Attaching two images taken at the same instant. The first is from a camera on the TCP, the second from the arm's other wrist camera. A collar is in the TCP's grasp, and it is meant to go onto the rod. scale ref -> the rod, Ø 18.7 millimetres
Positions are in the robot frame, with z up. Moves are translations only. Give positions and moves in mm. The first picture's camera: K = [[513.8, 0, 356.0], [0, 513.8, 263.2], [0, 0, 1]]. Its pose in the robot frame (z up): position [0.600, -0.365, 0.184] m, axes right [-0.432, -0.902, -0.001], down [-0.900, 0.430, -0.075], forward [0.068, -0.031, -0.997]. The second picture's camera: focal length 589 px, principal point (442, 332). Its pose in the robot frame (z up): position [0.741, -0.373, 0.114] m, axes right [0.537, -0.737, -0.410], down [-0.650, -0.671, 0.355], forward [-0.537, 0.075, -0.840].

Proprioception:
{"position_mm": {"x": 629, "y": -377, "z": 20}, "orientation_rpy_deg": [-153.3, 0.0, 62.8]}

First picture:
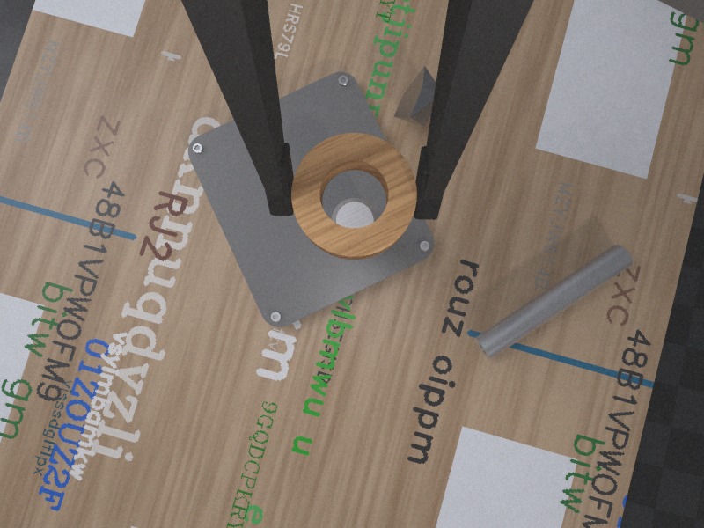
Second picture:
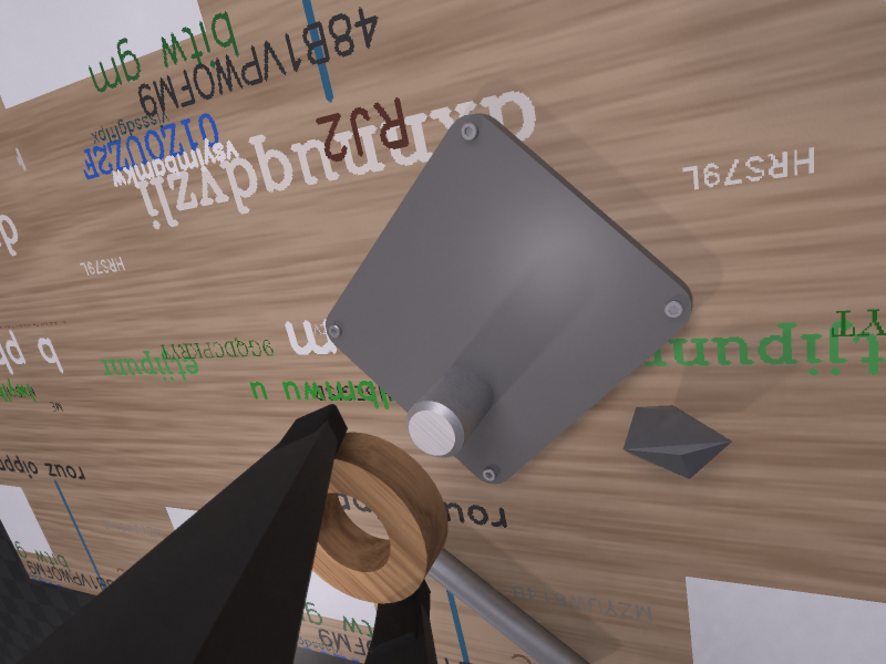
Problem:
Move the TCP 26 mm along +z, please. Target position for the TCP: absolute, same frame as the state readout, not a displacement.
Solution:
{"x": 629, "y": -377, "z": 46}
